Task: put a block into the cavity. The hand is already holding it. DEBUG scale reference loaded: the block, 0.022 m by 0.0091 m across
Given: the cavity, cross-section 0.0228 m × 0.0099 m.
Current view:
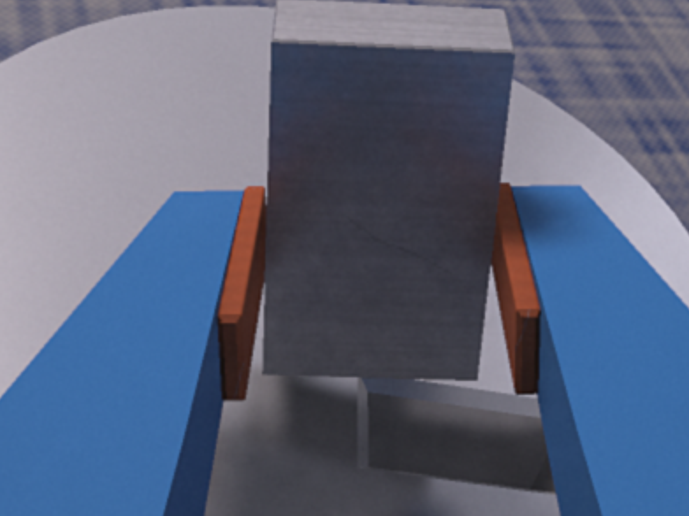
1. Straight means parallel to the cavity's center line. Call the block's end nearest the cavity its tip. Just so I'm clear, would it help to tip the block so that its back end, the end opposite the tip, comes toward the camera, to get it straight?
Yes
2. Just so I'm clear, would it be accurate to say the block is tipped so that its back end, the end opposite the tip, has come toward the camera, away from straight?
No
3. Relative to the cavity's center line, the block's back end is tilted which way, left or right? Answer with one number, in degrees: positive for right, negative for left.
-13
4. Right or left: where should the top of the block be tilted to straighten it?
right
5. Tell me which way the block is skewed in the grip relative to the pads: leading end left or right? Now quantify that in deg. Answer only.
4° left
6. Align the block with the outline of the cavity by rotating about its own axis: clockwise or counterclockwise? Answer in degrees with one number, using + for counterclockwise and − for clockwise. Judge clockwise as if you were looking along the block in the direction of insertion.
1
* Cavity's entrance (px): [474, 434]
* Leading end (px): [369, 350]
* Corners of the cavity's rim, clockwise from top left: [370, 383], [568, 413], [580, 487], [371, 458]
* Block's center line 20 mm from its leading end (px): [381, 190]
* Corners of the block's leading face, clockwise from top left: [267, 320], [470, 326], [477, 382], [262, 376]
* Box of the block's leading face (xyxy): [262, 320, 477, 382]
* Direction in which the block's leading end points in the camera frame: [-0.07, 0.89, 0.45]
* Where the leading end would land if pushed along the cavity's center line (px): [355, 389]
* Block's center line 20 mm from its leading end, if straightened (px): [419, 213]
